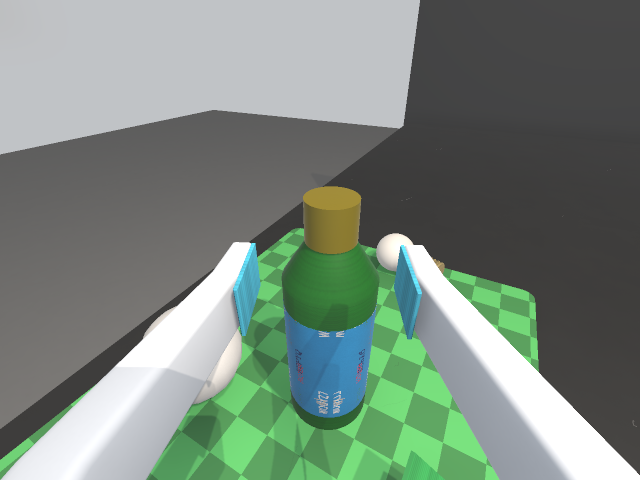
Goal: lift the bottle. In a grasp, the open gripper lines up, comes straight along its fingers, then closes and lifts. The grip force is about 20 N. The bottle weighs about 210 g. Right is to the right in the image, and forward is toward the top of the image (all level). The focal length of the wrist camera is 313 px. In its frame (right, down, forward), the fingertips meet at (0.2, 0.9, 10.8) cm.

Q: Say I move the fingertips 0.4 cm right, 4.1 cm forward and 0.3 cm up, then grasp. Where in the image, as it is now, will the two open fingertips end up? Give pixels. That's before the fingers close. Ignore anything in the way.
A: (281, 205) and (386, 207)

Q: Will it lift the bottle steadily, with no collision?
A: No.

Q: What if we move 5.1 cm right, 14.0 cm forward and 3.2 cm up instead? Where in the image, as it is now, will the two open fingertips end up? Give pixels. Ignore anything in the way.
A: (363, 103) and (435, 104)

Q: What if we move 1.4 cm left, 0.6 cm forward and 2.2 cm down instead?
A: (232, 299) and (351, 301)

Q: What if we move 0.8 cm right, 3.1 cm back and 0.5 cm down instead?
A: (271, 346) and (449, 350)

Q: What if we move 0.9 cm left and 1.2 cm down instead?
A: (237, 290) and (368, 292)

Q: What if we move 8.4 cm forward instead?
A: (282, 178) and (366, 179)

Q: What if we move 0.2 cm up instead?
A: (257, 259) and (397, 262)

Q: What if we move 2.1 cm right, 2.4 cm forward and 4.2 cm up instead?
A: (319, 124) and (460, 125)

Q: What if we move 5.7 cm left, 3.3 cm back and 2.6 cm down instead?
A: (59, 398) and (216, 402)
